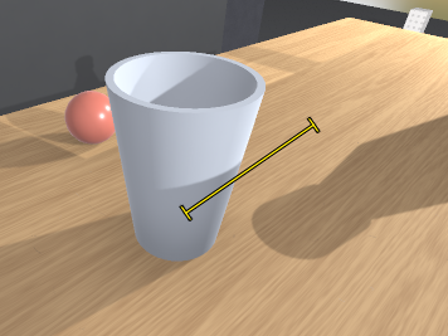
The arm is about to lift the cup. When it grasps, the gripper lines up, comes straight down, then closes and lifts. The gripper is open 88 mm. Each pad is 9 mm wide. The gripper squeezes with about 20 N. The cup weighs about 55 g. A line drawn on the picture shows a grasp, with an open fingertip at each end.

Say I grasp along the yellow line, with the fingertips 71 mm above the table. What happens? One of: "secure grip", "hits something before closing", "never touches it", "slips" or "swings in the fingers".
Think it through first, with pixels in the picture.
Open fingertips: (185, 213) and (313, 124)
Way in: clear.
Between the pads: nothing. They close 5 mm to the side of it.
Answer: never touches it
